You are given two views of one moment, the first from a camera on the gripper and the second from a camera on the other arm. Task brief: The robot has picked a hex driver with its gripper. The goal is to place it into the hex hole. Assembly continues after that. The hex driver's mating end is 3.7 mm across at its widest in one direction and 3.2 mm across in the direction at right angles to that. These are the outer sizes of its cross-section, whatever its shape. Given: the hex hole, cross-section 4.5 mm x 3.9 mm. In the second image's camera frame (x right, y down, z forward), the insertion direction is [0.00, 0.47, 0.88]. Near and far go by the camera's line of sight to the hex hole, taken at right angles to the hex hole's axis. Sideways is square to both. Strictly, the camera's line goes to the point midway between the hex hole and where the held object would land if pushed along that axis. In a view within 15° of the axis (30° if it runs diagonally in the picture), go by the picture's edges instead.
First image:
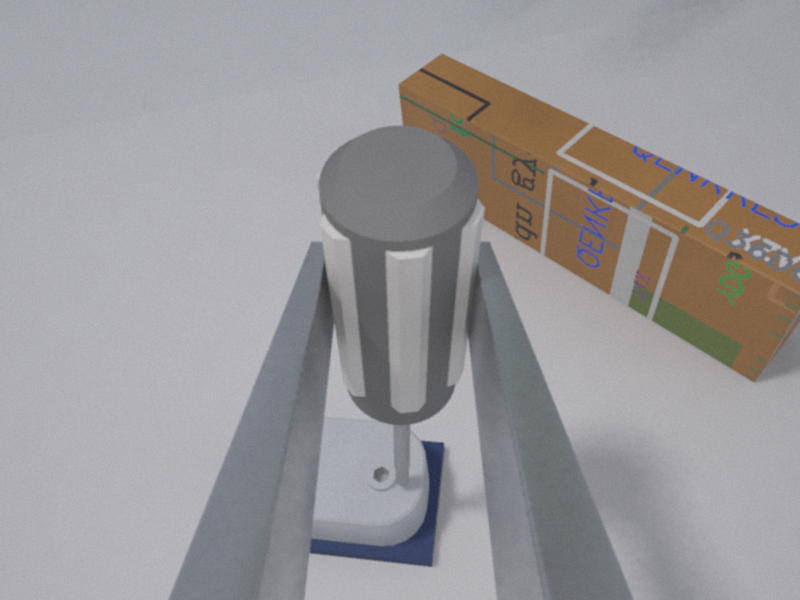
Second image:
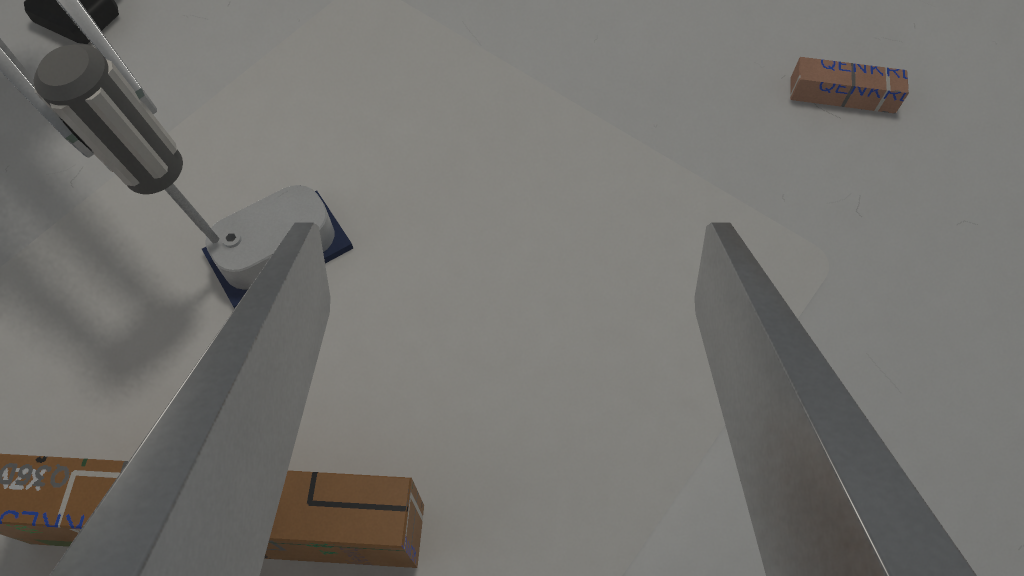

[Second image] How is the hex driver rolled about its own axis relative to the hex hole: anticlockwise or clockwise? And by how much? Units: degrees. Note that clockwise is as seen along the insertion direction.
Anticlockwise, 8°
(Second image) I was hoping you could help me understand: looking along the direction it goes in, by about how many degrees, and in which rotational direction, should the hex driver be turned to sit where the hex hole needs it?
8° clockwise
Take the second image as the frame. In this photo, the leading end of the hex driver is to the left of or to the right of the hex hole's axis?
Left
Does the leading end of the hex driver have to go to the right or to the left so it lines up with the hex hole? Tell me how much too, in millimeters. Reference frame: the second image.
Right, 5.6 mm
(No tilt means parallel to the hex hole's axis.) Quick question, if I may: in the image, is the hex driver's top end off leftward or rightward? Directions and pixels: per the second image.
It is off 5° leftward.
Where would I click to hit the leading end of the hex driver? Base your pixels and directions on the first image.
x=402, y=480
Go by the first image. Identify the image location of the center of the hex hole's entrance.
x=381, y=474
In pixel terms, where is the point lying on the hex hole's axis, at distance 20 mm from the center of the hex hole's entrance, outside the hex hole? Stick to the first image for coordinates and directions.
x=371, y=439
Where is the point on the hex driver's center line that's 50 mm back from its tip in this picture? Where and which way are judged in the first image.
x=400, y=379
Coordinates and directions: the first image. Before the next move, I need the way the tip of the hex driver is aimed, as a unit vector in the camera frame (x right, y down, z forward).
[0.01, 0.59, 0.81]
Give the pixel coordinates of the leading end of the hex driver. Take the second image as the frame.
x=215, y=239
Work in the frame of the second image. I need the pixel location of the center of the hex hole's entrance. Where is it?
x=230, y=237
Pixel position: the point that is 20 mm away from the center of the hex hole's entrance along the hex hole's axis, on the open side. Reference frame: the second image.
x=214, y=210
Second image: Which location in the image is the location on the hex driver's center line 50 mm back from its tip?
x=155, y=171
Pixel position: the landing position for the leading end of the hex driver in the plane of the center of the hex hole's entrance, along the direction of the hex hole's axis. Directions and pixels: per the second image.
x=216, y=241
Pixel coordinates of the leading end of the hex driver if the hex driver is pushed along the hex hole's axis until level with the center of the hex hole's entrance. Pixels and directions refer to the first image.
x=402, y=482
